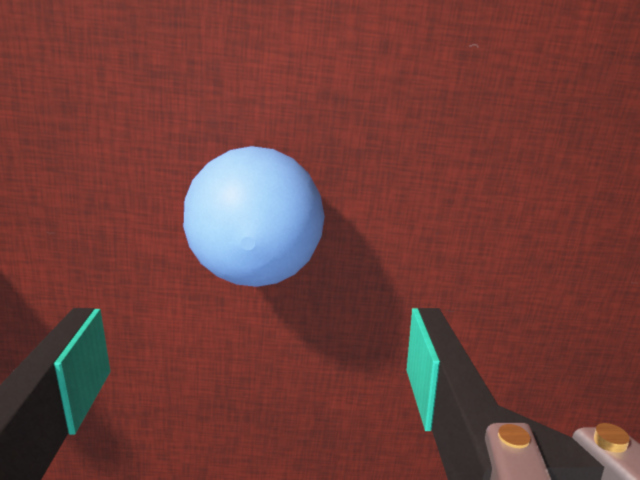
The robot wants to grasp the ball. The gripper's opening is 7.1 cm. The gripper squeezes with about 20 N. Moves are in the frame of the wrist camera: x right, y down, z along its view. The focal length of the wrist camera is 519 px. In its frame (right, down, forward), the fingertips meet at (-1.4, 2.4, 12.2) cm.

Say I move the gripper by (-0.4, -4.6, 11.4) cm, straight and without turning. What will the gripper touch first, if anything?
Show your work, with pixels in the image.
Path of the gripper's tip: (259, 340) to (280, 191)
Height above the table: 16.1 cm to 3.9 cm
After 10.7 cm, a finger hits the ball at (195, 219).
Answer: The ball
